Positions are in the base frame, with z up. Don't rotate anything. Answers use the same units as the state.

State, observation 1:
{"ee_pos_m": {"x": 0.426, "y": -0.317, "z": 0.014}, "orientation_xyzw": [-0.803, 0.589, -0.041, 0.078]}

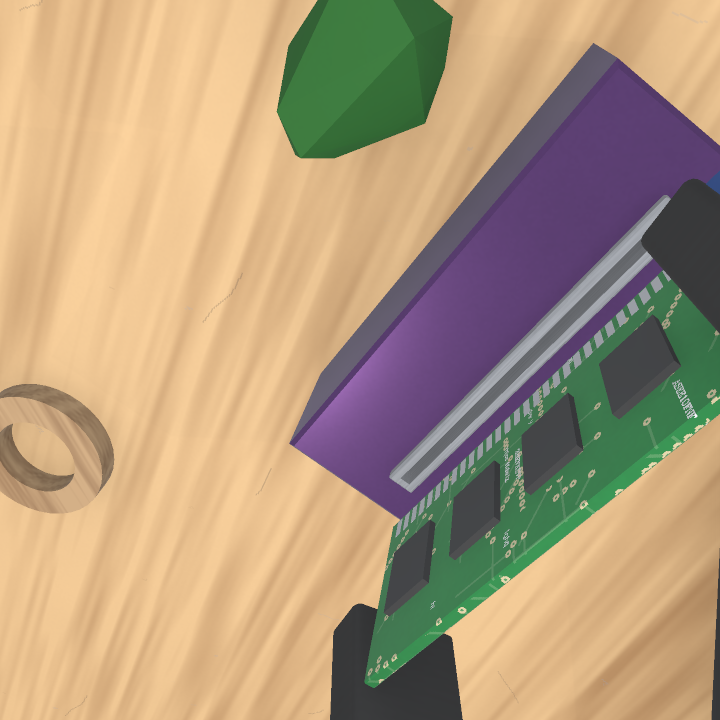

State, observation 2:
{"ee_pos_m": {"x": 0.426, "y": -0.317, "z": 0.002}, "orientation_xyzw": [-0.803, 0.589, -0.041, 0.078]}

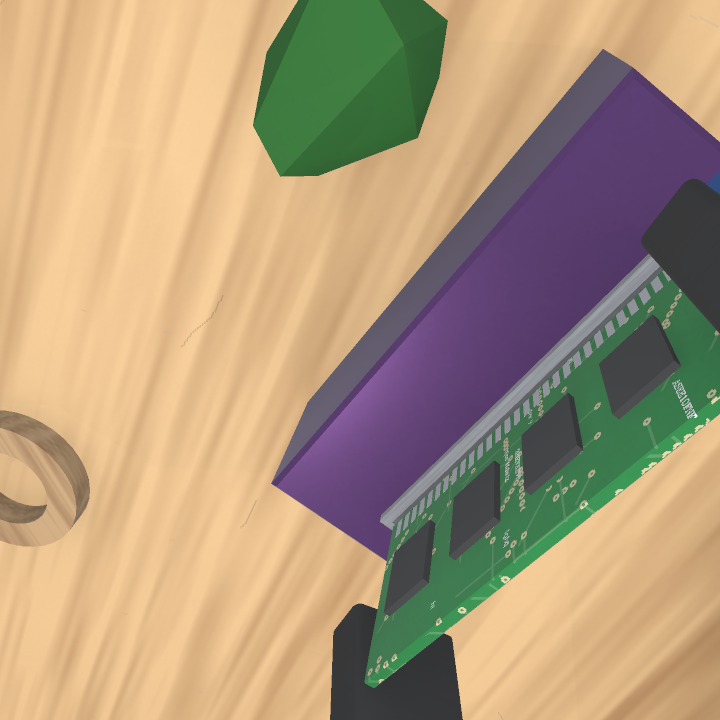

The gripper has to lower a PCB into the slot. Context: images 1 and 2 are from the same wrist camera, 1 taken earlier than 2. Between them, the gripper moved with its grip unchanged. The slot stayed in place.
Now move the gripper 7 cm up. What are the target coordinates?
{"x": 0.426, "y": -0.317, "z": 0.072}

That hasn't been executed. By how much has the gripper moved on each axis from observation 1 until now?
{"x": 0.000, "y": 0.000, "z": -0.012}
